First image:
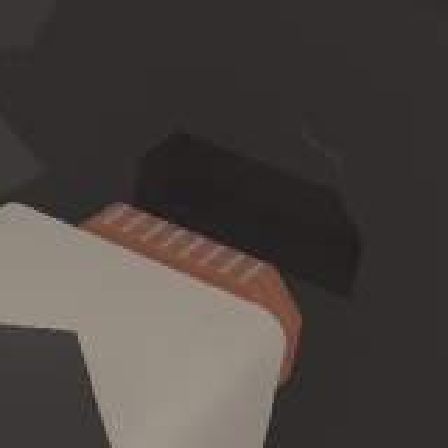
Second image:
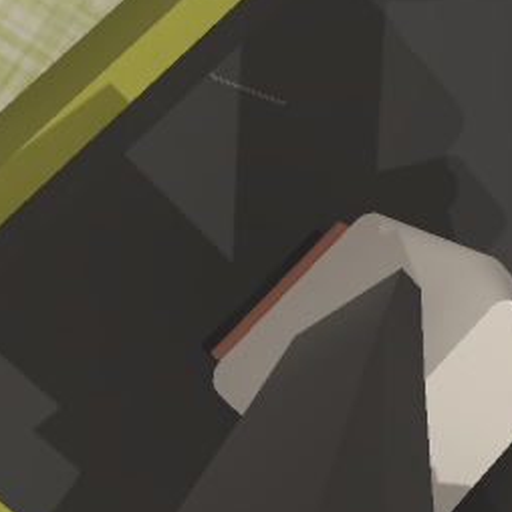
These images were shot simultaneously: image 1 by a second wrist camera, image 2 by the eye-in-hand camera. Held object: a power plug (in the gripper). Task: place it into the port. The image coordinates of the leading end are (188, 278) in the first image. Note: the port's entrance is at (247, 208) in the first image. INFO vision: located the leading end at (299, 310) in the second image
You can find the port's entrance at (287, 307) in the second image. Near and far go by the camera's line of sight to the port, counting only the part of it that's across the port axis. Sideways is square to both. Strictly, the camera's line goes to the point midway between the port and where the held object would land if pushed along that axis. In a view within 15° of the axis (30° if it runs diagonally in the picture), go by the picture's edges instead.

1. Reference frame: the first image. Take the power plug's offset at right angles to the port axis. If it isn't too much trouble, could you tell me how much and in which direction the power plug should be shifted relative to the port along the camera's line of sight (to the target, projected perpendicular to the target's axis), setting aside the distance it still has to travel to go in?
2.1 mm toward the camera

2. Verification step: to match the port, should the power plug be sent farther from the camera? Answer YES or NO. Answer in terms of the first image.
NO

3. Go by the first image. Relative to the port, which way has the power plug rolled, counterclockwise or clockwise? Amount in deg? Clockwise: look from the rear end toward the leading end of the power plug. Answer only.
0°

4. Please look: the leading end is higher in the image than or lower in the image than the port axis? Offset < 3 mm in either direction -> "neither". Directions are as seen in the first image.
neither

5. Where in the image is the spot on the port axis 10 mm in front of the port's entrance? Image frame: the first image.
(189, 256)

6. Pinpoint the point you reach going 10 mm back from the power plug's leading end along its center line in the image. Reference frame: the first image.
(122, 331)

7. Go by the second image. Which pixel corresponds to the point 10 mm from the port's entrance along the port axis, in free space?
(315, 327)

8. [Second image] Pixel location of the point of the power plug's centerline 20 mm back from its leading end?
(369, 355)

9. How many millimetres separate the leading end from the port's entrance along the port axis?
9.2 mm

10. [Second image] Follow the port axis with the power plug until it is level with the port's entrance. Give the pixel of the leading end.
(274, 293)

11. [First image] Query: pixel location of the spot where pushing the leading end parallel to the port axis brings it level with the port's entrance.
(241, 233)
